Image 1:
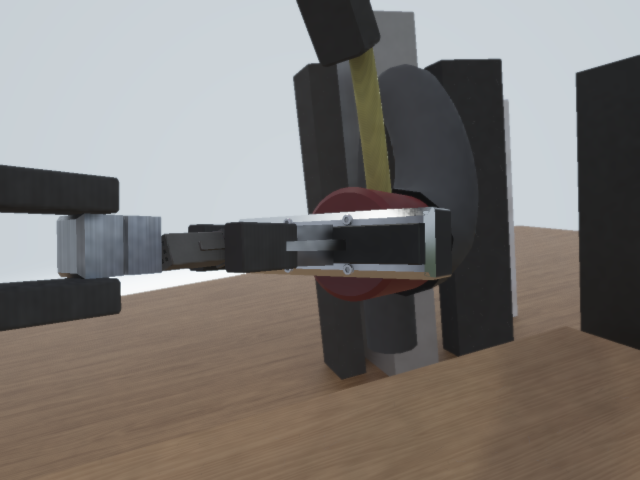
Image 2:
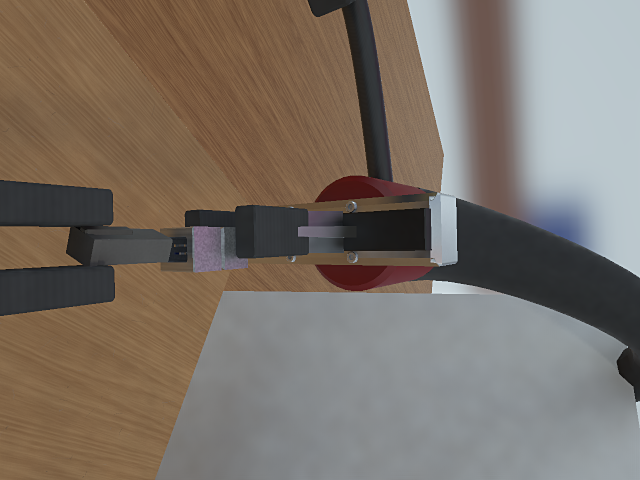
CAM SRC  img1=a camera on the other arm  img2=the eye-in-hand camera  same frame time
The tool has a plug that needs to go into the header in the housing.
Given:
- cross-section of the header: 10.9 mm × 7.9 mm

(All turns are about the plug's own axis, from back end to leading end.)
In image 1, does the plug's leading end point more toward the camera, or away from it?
toward

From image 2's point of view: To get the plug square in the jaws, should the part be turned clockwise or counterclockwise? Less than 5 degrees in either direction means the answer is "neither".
counterclockwise

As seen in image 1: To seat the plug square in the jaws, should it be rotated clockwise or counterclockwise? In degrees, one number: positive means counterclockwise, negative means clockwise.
-20

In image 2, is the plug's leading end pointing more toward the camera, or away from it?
away
